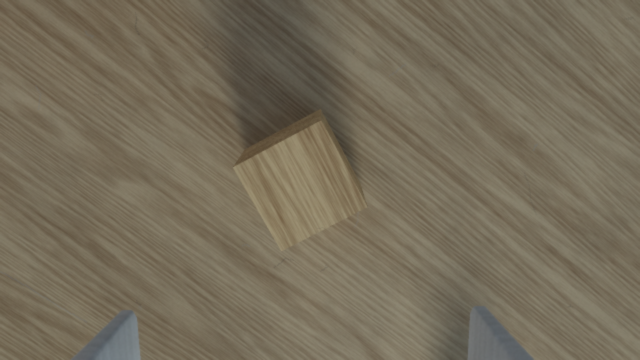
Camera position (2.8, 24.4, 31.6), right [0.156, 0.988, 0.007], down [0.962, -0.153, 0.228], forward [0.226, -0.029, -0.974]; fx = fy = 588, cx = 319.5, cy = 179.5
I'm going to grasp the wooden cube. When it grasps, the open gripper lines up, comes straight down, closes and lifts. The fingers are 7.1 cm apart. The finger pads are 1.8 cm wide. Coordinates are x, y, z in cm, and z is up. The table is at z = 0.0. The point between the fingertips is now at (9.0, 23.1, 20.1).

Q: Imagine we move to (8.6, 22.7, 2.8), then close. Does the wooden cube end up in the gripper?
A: Yes
